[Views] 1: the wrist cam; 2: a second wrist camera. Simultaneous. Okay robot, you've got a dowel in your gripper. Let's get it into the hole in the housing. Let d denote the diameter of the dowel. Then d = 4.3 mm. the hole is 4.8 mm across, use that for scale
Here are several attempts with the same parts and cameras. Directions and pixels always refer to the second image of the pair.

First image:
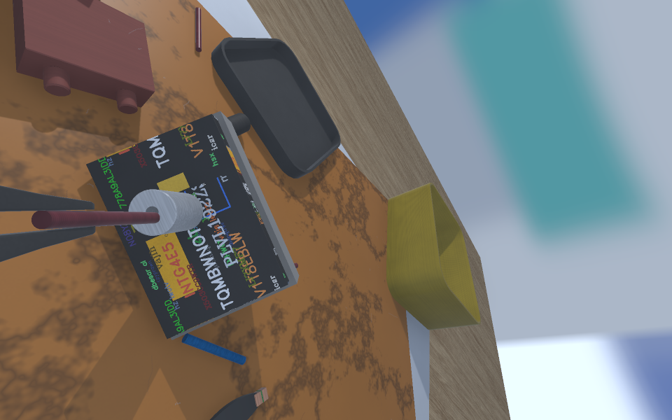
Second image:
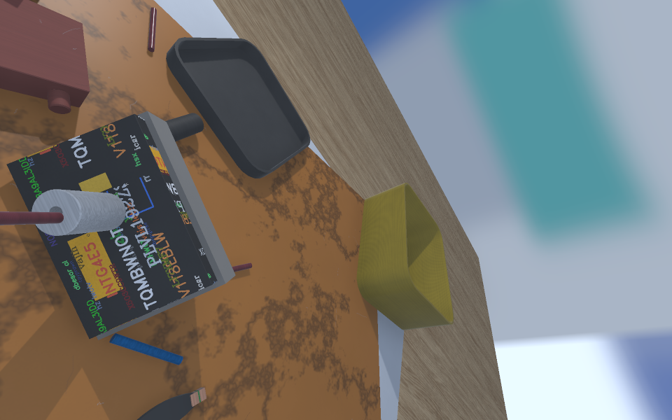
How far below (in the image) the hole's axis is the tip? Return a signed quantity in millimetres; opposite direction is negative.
2.0

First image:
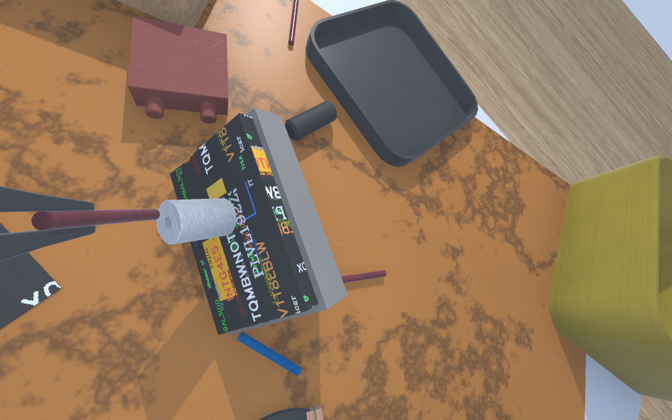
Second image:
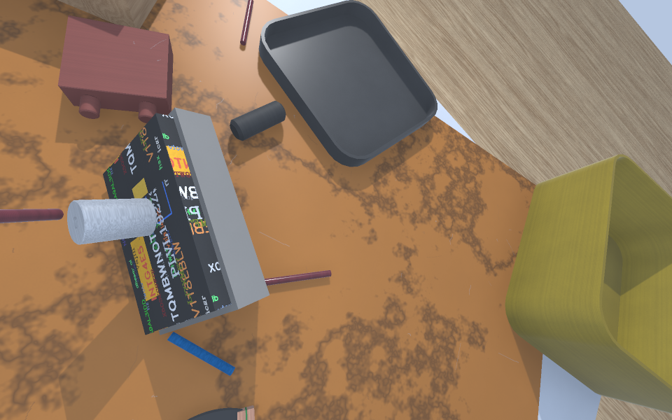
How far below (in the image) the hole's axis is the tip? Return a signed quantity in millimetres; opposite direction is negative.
-3.7

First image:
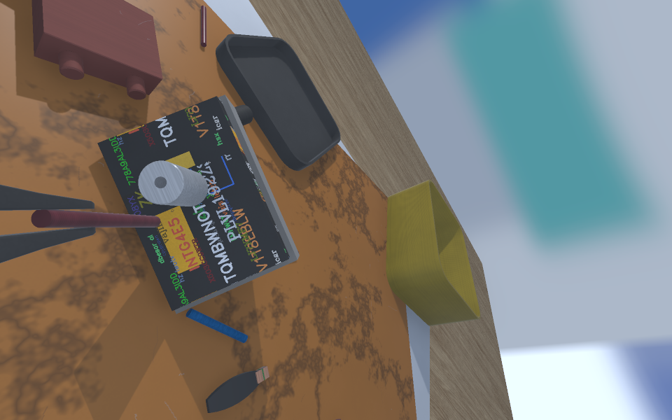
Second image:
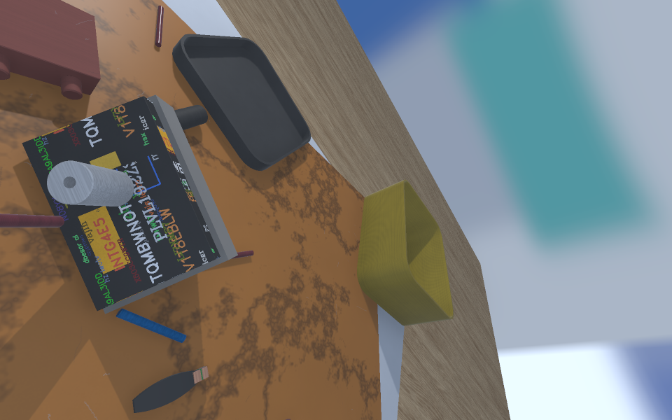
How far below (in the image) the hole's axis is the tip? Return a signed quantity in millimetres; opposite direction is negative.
15.5

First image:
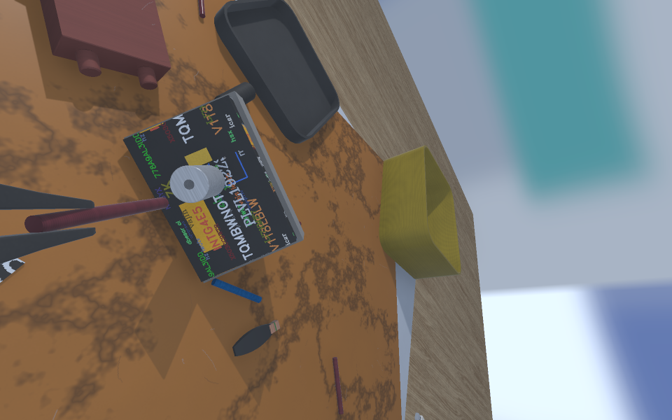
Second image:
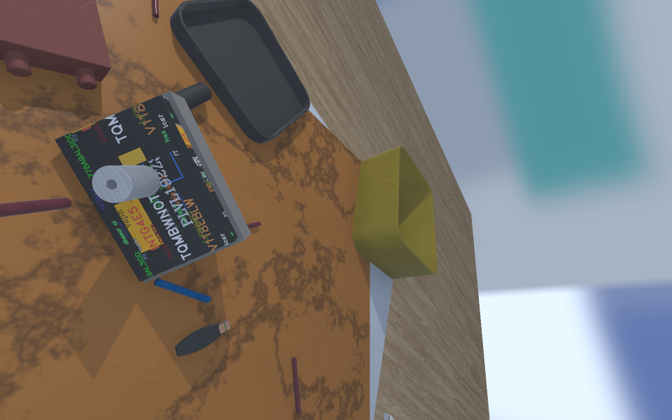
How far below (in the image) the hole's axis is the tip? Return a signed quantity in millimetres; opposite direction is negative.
5.0

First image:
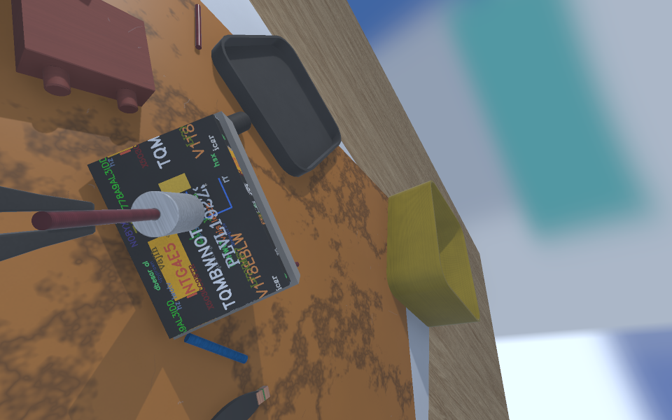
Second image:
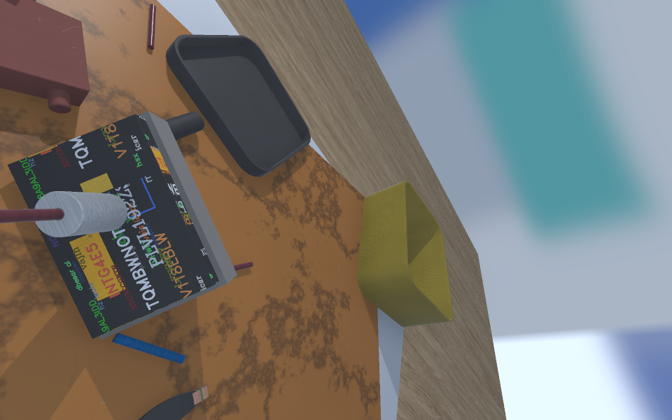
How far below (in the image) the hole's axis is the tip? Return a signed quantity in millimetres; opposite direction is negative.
0.0
